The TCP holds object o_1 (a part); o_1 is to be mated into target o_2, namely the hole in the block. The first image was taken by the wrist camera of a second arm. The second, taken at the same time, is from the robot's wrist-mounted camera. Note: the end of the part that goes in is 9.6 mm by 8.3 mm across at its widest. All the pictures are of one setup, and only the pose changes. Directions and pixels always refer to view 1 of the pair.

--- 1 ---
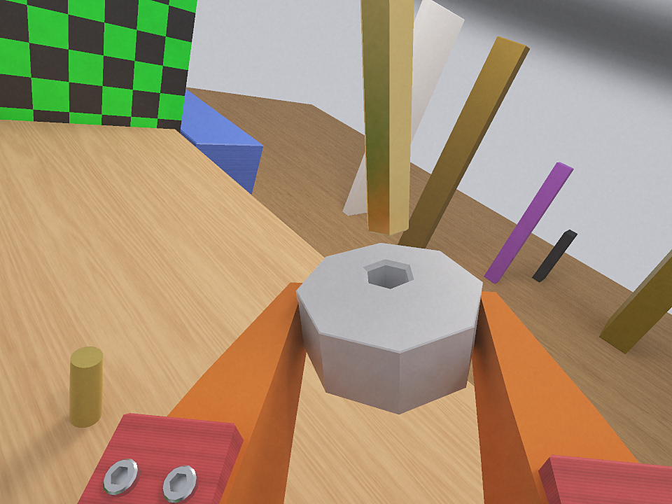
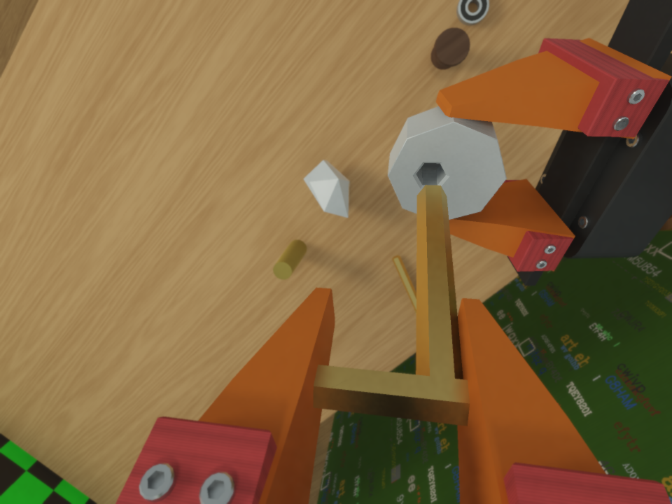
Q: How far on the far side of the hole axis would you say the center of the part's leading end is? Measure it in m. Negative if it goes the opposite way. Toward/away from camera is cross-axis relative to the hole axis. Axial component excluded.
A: 0.0000
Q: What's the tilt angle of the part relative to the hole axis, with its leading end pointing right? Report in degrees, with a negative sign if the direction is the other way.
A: 0
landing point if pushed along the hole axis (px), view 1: (387, 273)
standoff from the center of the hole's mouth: 0.0116 m

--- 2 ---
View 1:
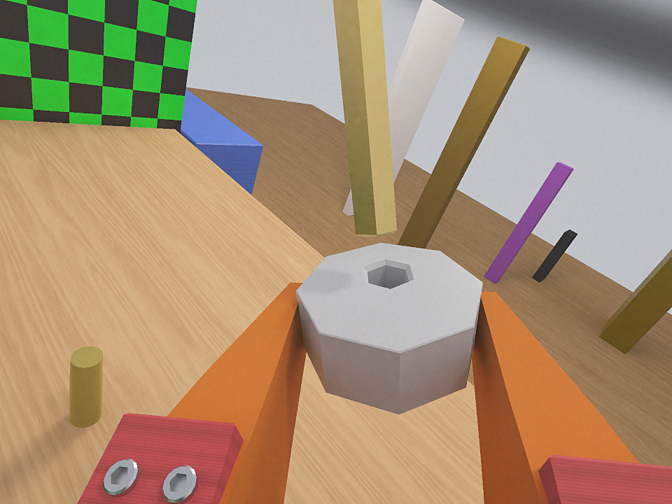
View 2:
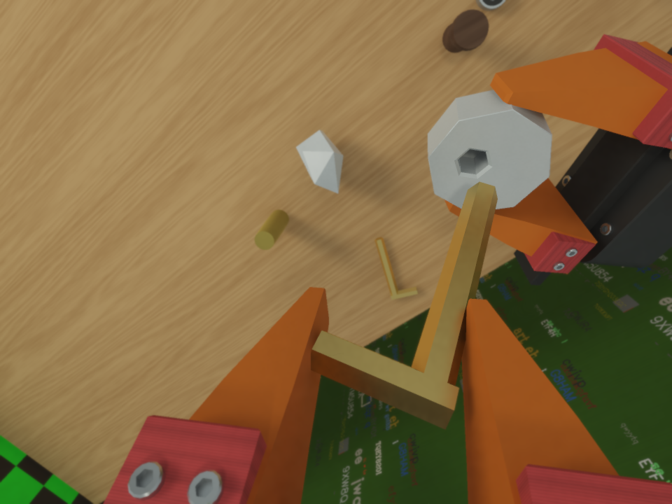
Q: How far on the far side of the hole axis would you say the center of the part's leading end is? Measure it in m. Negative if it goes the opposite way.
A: -0.0031
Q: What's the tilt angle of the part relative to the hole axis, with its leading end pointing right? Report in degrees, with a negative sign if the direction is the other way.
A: +4
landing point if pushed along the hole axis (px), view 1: (376, 280)
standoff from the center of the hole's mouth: 0.0119 m

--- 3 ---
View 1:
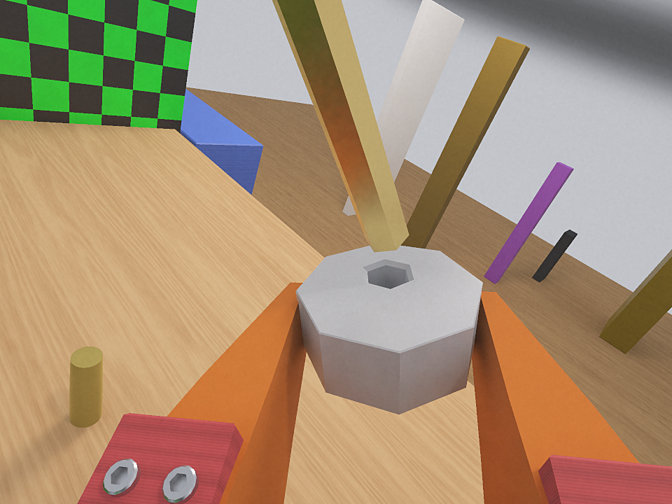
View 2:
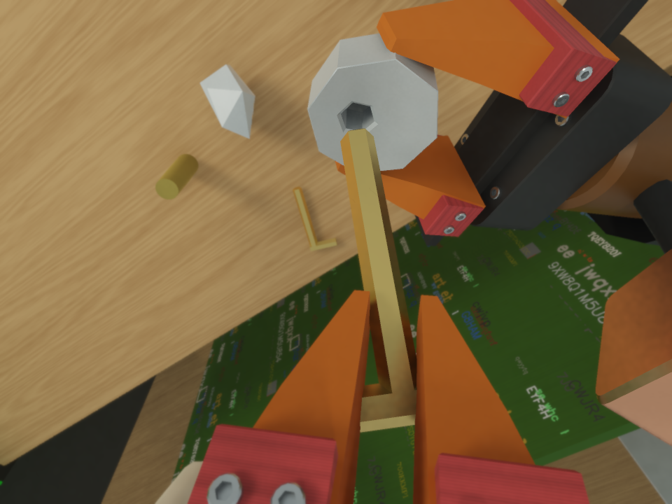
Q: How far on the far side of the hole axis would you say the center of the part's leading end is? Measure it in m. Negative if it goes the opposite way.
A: +0.0002
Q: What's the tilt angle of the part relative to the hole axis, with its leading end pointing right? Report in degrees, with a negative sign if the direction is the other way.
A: +14
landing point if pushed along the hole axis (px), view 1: (388, 272)
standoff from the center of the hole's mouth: 0.0086 m

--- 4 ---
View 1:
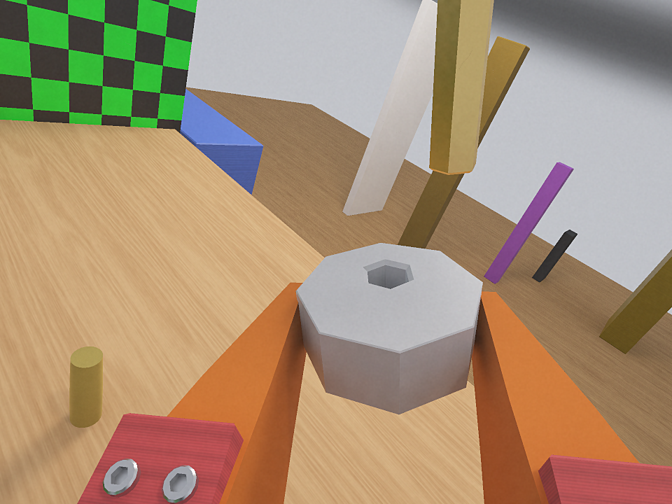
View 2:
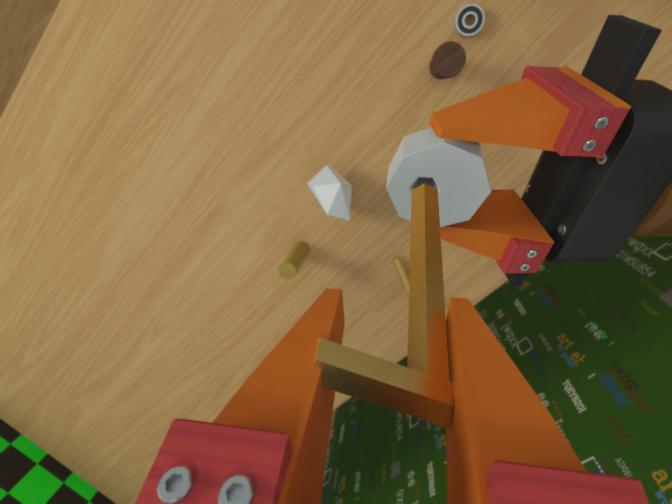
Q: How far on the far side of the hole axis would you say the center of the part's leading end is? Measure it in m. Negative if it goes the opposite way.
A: +0.0036
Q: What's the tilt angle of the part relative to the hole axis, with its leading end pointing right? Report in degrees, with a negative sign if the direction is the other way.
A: 0
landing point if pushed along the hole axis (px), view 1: (444, 267)
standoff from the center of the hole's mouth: 0.0233 m

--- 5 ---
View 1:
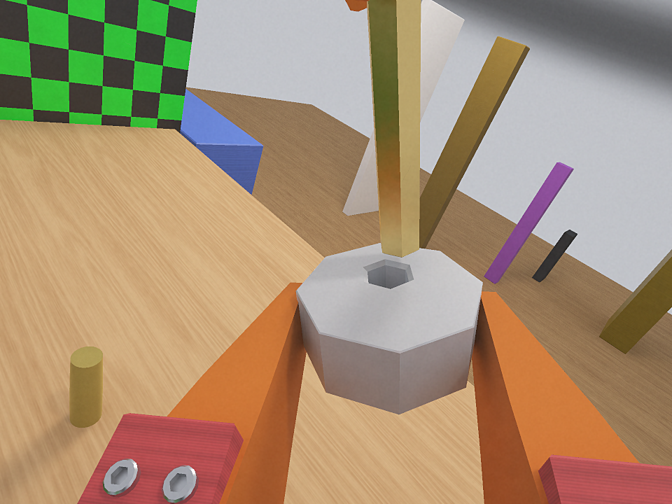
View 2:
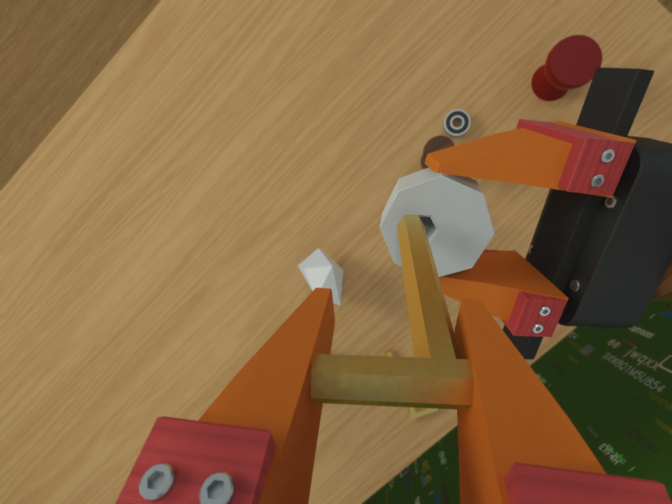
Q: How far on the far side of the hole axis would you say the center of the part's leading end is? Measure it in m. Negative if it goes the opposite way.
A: +0.0045
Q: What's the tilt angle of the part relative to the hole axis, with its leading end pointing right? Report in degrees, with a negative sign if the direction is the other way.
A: +2
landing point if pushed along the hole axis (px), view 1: (399, 263)
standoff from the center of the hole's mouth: 0.0042 m
